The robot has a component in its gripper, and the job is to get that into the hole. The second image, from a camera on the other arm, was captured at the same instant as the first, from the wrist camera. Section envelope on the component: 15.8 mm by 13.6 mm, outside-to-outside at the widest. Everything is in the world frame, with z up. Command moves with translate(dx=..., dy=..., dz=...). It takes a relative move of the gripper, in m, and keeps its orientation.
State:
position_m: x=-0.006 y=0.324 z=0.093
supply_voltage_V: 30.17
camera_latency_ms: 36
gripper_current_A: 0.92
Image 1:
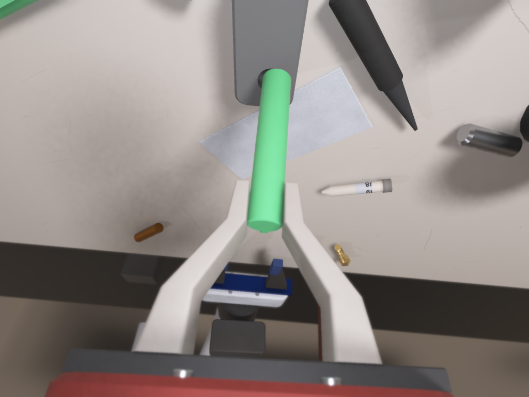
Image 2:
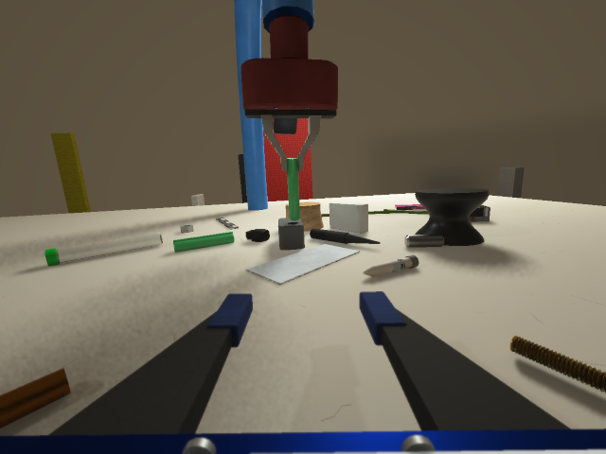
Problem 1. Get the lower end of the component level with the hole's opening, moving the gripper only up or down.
translate(dx=0.000, dy=0.000, dz=-0.005)

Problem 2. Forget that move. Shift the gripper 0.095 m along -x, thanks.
translate(dx=-0.095, dy=0.000, dz=0.000)
